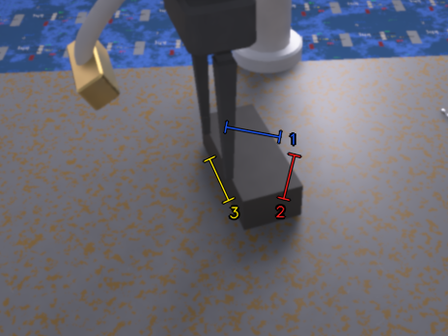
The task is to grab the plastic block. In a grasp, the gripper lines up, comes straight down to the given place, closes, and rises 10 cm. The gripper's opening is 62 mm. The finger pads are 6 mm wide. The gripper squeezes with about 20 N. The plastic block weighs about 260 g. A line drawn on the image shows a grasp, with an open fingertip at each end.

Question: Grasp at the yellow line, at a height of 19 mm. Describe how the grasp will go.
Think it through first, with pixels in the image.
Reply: Open fingertips: (209, 158) and (228, 200)
Way in: clear.
Between the pads: nothing. They close 3 mm to the side of it.
Answer: The fingers miss it, and close on air.
